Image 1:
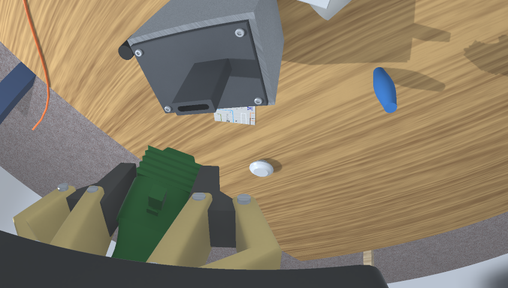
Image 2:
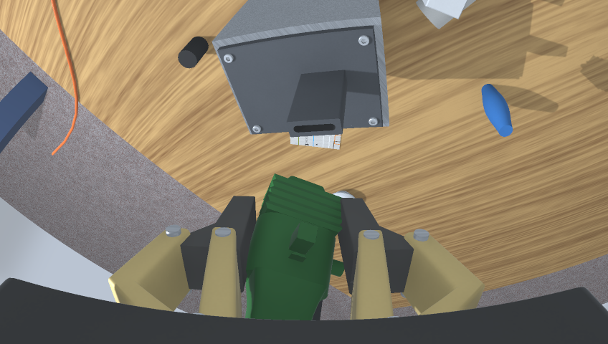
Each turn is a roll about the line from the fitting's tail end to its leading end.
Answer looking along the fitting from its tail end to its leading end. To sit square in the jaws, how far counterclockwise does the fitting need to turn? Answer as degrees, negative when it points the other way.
18
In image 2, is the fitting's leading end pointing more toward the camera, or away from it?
away
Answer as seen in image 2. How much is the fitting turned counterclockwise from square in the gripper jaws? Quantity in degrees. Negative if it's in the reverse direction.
-18
